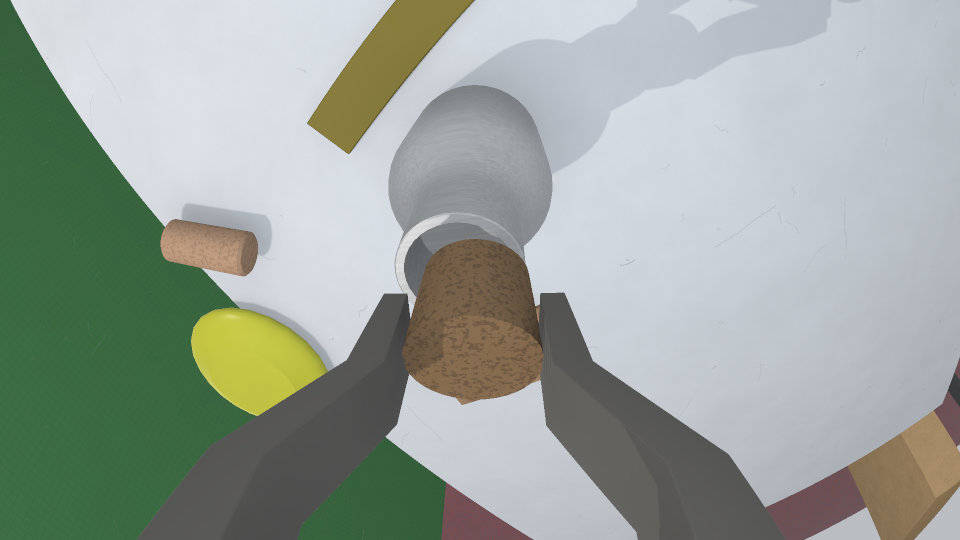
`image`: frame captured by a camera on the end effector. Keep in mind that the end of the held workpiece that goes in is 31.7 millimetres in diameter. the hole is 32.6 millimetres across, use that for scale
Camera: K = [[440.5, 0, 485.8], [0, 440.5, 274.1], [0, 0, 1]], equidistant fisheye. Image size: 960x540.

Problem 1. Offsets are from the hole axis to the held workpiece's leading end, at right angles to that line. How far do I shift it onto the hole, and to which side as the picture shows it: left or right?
5.0 mm to the left
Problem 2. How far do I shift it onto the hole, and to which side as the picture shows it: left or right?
5.0 mm to the left
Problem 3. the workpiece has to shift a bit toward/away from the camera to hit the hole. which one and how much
away, 0.9 mm
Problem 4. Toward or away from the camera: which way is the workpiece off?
Toward the camera
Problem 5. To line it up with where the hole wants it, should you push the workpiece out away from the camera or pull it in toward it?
Push out
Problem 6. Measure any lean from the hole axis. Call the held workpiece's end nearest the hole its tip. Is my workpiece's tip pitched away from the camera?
No.
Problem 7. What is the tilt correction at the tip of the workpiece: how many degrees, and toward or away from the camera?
9° away from the camera
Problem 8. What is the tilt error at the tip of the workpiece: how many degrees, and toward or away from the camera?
9° toward the camera
